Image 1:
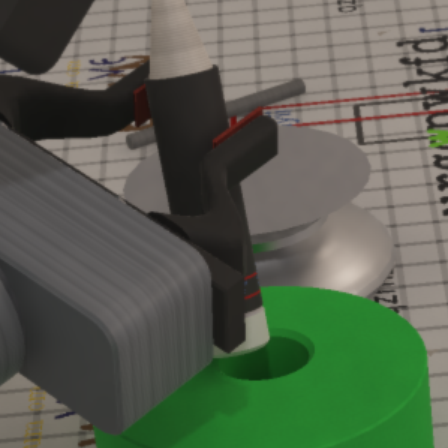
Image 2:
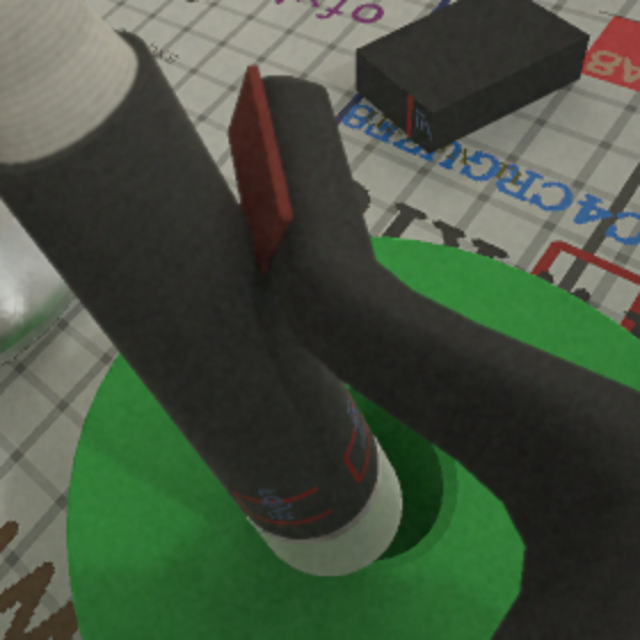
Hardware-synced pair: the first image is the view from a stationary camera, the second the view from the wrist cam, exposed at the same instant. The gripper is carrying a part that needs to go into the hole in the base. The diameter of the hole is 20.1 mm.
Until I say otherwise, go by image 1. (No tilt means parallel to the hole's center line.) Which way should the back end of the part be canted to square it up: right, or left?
It should be canted right.

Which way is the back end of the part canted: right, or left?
It's canted left.

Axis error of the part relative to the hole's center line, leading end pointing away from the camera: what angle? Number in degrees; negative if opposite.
-17.6

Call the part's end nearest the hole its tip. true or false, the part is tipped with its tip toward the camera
true

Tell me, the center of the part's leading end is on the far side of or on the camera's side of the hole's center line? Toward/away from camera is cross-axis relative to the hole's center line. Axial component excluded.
camera's side

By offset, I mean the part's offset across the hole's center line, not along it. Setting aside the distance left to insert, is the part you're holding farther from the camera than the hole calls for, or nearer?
Nearer

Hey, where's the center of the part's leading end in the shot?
(234, 349)

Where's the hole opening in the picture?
(263, 353)

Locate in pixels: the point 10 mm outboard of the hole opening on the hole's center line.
(258, 313)

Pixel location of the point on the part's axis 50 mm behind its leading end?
(191, 125)

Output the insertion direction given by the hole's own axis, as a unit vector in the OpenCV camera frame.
[0.09, 0.87, 0.49]

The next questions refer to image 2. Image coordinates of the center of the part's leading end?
(328, 503)

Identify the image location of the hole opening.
(348, 462)

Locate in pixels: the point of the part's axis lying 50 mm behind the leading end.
(123, 198)

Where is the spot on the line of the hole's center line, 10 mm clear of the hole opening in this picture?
(347, 423)

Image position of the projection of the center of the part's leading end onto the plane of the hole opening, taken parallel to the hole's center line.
(328, 511)

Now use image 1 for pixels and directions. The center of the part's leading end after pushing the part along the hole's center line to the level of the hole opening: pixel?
(235, 359)

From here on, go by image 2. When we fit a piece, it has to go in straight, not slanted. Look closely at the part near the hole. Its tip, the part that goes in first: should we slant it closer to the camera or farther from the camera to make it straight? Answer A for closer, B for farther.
B

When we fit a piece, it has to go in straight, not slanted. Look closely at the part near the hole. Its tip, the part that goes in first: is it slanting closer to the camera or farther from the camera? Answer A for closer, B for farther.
A
